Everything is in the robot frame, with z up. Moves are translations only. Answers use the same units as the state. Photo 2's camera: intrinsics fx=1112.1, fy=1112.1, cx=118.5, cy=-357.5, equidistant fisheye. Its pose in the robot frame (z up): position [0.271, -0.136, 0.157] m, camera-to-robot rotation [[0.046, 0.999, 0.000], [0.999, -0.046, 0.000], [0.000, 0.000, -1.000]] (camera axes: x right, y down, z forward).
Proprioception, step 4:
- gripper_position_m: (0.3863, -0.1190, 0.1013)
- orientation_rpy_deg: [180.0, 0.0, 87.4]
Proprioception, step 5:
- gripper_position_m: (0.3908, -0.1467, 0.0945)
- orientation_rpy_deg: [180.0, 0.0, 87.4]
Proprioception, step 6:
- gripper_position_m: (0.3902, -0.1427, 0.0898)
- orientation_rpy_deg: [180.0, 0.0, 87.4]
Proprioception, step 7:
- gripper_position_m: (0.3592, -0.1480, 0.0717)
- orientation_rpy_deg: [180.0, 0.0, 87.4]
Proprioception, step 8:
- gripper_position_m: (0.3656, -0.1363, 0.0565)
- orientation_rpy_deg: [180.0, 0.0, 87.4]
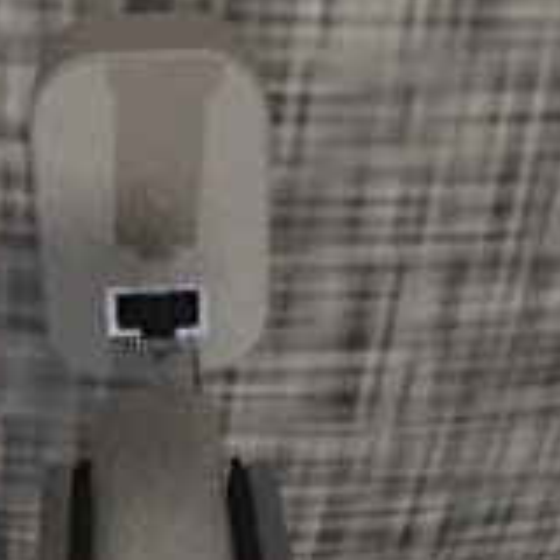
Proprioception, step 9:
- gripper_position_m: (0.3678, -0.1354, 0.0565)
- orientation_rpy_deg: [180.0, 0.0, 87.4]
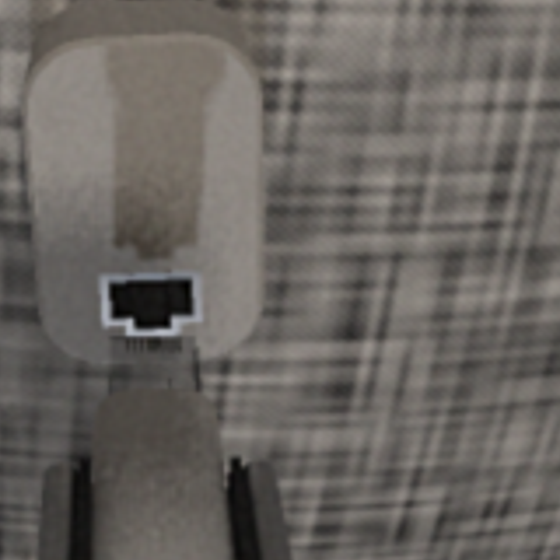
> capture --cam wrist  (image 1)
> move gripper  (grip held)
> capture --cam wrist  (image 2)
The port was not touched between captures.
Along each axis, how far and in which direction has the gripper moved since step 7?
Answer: (0.0086, 0.0126, -0.0152)
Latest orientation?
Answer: [180.0, 0.0, 87.4]
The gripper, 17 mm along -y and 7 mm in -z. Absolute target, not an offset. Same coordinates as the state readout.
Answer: (0.3678, -0.1524, 0.0495)
